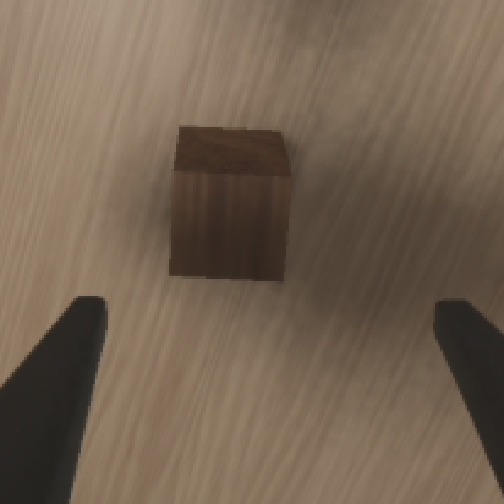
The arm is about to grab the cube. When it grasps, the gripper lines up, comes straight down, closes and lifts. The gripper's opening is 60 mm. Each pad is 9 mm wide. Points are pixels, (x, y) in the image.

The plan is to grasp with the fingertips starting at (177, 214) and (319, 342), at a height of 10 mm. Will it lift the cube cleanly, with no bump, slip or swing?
No.
